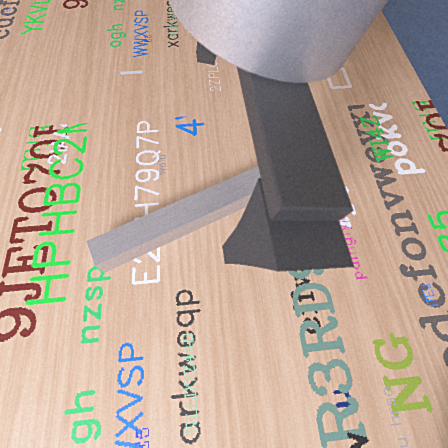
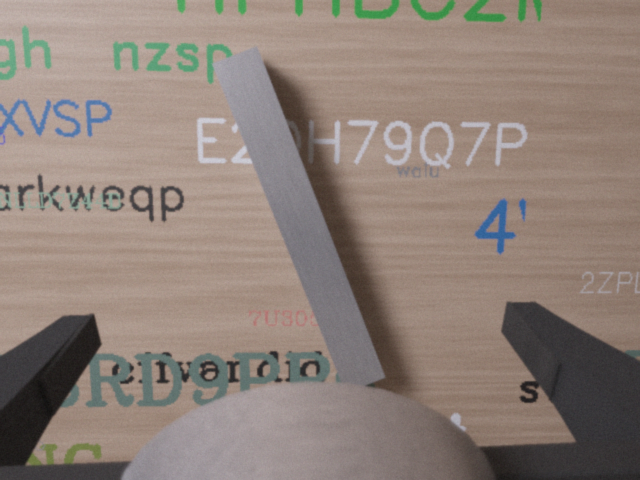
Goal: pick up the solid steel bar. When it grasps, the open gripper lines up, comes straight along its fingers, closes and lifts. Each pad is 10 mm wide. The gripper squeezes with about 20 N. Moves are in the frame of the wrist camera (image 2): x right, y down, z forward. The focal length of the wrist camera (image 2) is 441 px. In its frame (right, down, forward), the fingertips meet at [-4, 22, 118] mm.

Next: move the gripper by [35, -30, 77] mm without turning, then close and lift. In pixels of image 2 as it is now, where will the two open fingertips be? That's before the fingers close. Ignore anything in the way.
[266, 224] and [509, 218]

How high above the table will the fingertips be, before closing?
5 mm

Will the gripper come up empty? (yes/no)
no
